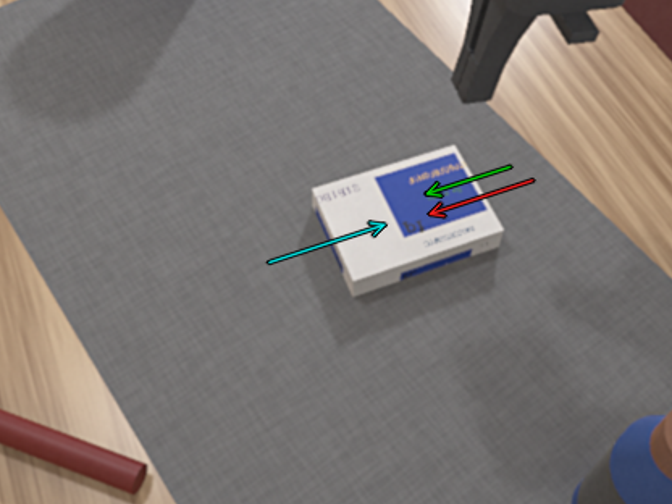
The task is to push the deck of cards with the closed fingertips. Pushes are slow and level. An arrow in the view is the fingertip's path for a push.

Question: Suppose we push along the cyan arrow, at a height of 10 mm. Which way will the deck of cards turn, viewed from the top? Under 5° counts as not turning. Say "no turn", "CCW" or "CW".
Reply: no turn
